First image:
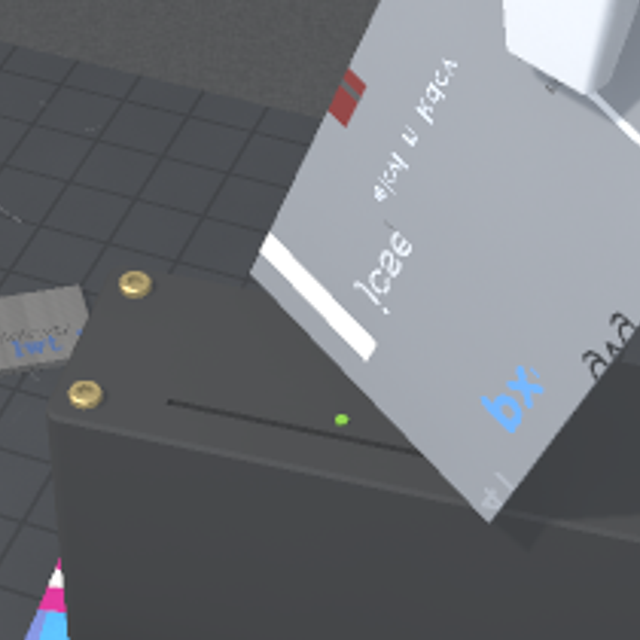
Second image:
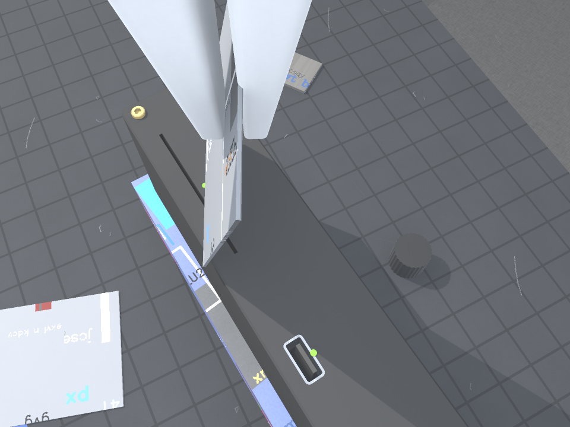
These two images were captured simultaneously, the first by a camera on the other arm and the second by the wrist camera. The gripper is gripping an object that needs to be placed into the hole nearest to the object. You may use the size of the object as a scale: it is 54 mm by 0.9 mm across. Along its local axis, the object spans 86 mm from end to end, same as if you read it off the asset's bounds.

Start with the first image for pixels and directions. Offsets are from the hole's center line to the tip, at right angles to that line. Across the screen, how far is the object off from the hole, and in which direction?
4 mm to the right

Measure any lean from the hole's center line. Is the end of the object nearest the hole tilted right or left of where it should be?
left

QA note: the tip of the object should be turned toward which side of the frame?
Right

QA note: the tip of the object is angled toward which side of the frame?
Left

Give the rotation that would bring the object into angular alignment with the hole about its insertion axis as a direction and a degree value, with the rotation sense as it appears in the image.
anticlockwise 31 deg

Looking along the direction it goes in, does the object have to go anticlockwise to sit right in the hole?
Yes

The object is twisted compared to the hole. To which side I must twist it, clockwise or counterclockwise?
Counterclockwise

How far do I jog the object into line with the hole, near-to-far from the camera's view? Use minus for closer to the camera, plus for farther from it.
-2 mm
